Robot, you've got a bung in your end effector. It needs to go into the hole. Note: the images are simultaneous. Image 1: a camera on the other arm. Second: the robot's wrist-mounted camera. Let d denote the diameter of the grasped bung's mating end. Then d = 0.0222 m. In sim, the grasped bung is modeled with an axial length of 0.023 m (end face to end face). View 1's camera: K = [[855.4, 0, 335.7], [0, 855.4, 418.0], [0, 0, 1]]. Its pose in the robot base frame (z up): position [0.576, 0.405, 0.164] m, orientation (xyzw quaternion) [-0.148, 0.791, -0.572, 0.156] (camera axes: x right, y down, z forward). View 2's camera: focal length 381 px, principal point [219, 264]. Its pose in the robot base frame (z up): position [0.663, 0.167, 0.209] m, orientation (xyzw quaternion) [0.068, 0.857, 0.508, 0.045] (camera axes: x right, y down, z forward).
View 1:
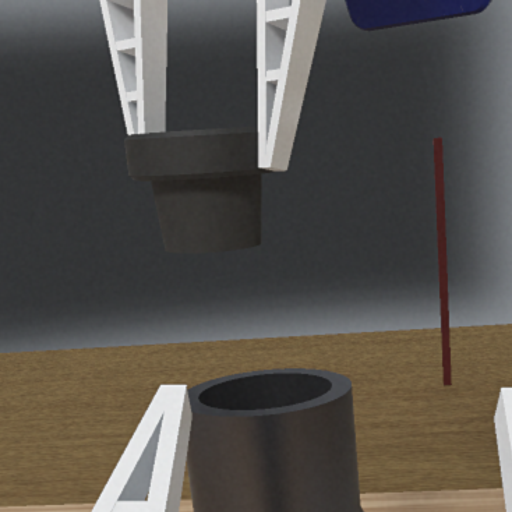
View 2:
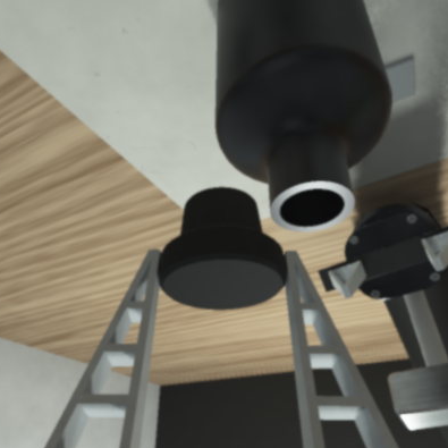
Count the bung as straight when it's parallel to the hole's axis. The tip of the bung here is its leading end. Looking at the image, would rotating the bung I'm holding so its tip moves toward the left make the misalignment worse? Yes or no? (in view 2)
Yes
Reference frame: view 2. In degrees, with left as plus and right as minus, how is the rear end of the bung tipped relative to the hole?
-2°
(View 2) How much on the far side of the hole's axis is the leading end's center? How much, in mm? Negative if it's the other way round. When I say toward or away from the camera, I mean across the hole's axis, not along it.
-32
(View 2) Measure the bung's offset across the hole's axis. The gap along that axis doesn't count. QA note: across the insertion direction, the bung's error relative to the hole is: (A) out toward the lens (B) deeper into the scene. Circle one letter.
A
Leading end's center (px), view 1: [213, 246]
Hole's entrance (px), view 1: [265, 390]
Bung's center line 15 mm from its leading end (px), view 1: [206, 172]
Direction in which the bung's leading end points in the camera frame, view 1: [0.06, 0.95, 0.32]
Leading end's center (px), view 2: [220, 210]
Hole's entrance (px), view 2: [311, 209]
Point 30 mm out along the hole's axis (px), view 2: [321, 283]
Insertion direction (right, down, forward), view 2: [0.01, -0.88, 0.48]
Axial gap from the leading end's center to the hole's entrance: 21 mm
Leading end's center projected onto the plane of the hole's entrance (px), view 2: [221, 153]
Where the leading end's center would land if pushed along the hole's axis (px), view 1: [225, 344]
